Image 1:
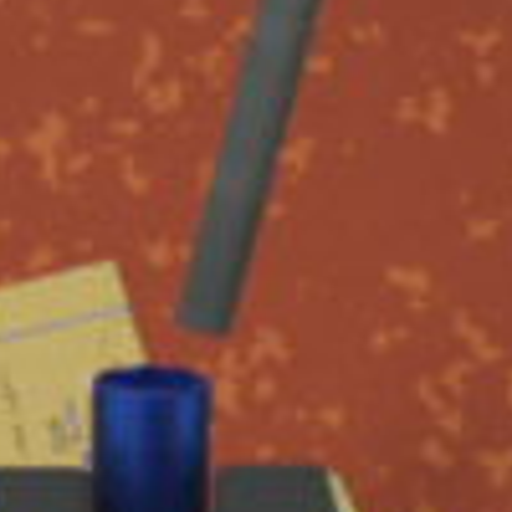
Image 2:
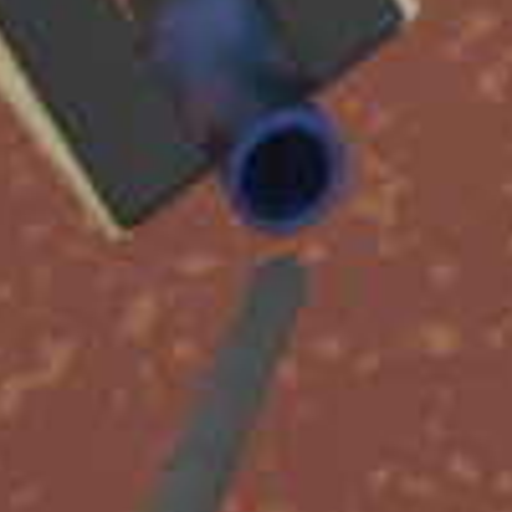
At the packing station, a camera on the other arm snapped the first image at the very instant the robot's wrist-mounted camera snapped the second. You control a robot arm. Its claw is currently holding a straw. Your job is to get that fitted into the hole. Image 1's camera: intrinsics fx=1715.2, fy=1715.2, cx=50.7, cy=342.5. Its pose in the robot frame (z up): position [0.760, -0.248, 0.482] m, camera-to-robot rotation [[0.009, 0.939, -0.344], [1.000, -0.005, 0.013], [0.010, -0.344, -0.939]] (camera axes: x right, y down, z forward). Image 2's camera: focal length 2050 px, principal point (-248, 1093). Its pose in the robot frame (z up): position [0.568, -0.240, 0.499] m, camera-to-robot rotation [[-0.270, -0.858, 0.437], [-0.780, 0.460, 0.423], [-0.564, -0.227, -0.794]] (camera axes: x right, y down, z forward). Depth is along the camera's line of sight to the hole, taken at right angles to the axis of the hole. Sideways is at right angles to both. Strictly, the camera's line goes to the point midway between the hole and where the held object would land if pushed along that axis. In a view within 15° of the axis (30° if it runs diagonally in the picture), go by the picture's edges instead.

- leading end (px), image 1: (201, 325)
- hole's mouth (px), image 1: (150, 377)
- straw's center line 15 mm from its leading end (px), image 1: (243, 170)
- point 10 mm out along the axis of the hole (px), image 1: (151, 266)
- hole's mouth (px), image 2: (285, 174)
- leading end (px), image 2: (279, 283)
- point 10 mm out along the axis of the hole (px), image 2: (299, 201)
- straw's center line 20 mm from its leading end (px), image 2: (248, 354)
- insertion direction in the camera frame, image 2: [0.08, -0.60, 0.80]
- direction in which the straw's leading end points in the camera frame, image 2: [0.32, -0.60, 0.73]
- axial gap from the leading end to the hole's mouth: 3.1 mm
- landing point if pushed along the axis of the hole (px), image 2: (275, 274)
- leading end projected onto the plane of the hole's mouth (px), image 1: (201, 358)

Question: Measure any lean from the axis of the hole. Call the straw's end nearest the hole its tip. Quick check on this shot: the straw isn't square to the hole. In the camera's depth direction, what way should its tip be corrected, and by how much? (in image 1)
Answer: Toward the camera, 6°

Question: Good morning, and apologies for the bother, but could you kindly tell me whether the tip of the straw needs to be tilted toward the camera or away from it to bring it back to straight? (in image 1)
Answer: Toward

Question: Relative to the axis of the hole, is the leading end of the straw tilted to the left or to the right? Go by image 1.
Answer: left

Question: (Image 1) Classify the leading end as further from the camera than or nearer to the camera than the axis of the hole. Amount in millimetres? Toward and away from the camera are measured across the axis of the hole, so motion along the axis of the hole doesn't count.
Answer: 7.6 mm further

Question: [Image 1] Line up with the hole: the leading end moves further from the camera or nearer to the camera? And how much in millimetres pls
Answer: 7.6 mm nearer

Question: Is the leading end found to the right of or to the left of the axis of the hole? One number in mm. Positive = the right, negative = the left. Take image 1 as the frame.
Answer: 4.6

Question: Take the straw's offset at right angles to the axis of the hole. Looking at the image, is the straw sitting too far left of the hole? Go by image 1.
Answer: No
